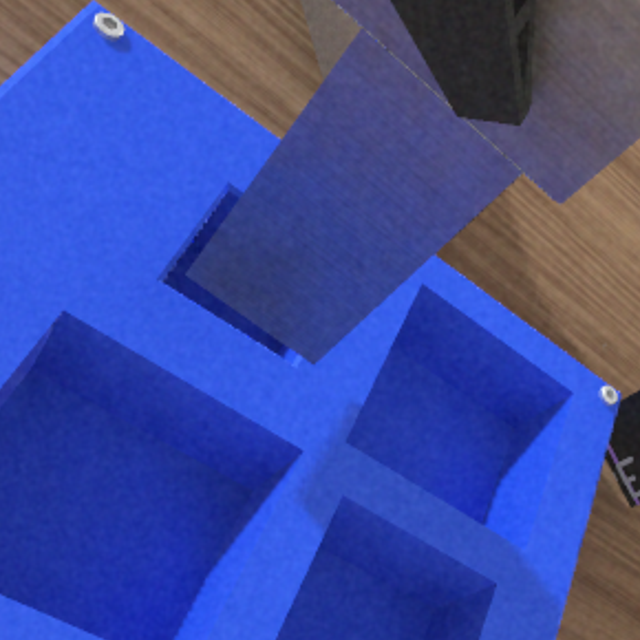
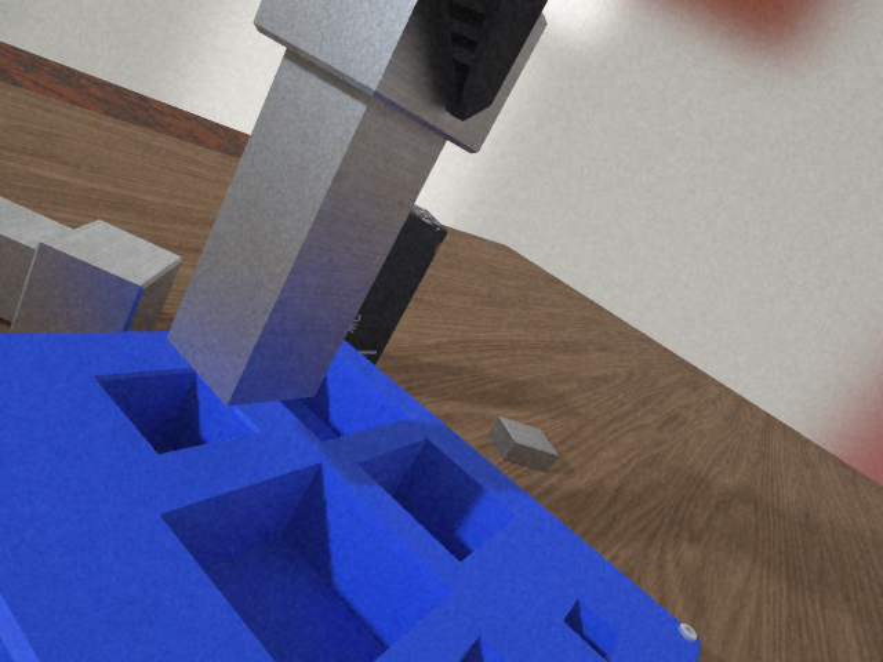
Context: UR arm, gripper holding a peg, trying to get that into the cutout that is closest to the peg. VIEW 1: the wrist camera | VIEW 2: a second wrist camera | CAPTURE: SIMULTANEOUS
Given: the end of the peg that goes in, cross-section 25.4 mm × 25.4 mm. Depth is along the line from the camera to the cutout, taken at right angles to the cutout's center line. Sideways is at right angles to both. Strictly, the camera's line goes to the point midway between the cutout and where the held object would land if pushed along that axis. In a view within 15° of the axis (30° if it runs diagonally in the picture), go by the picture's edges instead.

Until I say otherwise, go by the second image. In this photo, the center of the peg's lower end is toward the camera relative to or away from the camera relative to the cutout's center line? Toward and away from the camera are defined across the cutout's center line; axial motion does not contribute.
Toward

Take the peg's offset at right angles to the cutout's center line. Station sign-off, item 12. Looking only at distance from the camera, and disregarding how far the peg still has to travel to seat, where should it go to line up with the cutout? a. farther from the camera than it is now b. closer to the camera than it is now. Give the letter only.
a
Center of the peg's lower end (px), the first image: (285, 274)
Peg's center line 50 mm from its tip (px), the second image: (333, 175)

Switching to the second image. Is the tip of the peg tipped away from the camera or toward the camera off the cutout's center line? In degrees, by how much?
0°
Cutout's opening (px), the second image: (181, 405)
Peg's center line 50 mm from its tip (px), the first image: (425, 115)
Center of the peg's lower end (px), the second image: (243, 368)
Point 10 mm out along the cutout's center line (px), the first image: (281, 250)
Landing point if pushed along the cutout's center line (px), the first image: (246, 319)

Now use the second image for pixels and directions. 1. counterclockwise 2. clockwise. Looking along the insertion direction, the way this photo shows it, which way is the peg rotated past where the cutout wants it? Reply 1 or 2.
2

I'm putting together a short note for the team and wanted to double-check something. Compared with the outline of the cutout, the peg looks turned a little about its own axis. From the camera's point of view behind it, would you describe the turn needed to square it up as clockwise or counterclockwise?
Counterclockwise
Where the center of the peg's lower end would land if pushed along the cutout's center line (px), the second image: (213, 431)
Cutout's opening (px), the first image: (261, 274)
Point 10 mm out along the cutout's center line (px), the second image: (195, 372)
